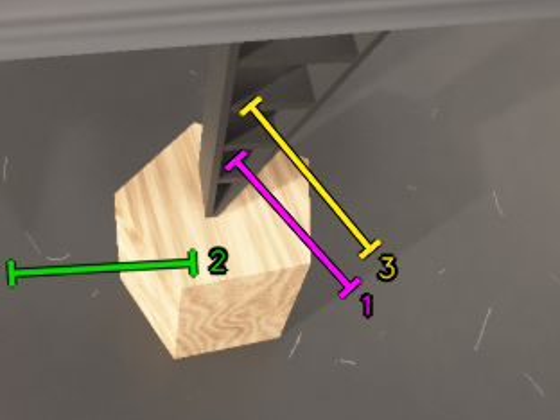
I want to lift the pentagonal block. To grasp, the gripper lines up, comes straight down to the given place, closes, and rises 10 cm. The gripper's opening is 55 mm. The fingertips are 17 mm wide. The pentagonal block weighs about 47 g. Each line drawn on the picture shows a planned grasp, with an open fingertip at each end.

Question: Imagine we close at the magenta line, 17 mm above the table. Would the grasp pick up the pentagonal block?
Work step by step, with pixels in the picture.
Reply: Open fingertips: [235, 160] and [349, 287]
Way in: clear.
The fingers overlap it by 26 mm from their tips.
They meet a corner or a slope.
That's too steep for friction to hold.
Answer: No
